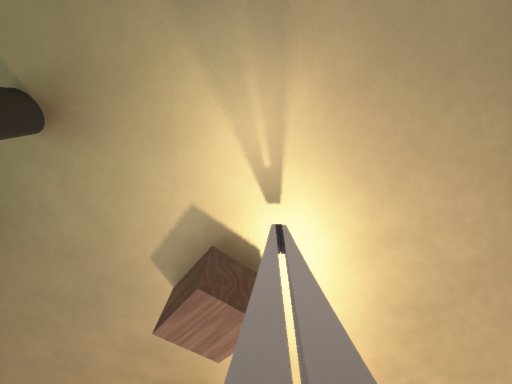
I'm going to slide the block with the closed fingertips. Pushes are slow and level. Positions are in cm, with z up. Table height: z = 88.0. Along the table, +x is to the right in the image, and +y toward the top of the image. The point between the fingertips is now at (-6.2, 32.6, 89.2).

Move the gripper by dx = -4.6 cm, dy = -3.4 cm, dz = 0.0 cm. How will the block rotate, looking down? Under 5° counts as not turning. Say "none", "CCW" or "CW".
CCW
